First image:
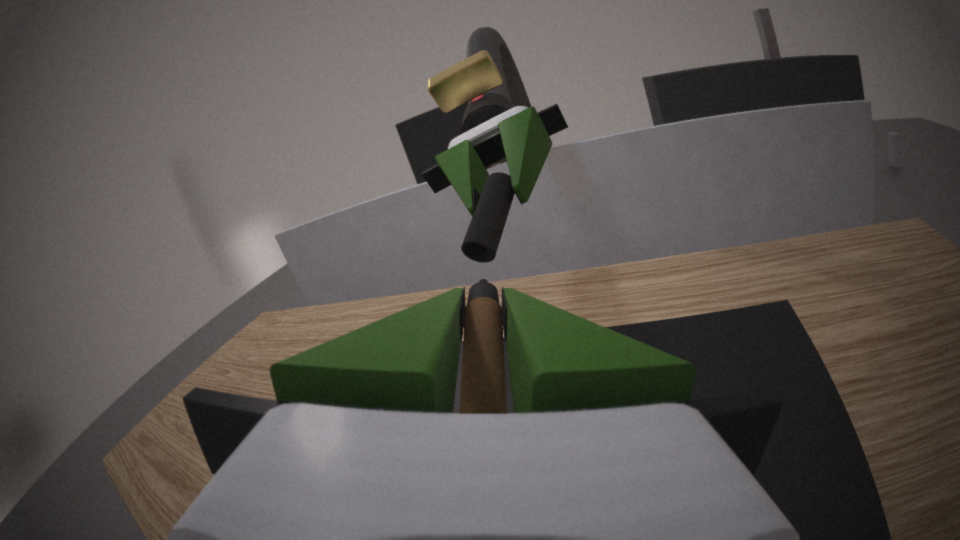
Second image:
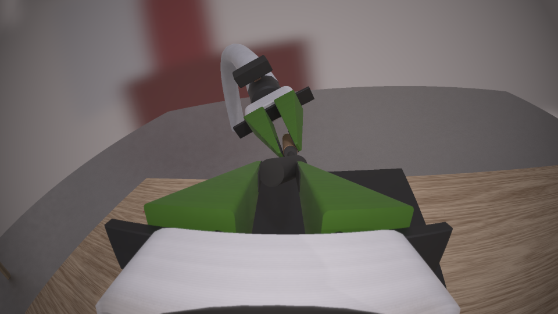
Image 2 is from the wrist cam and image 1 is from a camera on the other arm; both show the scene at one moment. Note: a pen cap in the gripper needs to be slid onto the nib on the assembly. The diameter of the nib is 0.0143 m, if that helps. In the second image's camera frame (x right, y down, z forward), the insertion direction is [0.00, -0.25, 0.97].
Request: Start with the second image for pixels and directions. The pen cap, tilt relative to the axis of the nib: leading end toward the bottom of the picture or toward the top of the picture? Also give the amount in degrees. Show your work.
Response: Leading end at (297, 165)
50 mm back along its center line: (272, 172)
If it were straight, that would be at (303, 187)
The difference has a component of 12.9 px toward the top of the picture
At about 1.44 px/mm, that's 12.9 / 1.44 = 9.0 mm
Its back end leans asin(9.0 / 50) = 10° that way, so its leading end points toward the bottom of the picture
Answer: 10° down
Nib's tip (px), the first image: (483, 282)
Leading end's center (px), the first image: (477, 252)
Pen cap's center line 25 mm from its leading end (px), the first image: (490, 217)
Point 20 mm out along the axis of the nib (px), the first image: (483, 257)
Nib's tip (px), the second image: (291, 156)
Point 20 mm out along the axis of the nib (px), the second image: (292, 161)
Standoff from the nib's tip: 28.5 mm
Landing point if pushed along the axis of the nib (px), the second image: (295, 157)
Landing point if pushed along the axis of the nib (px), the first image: (477, 287)
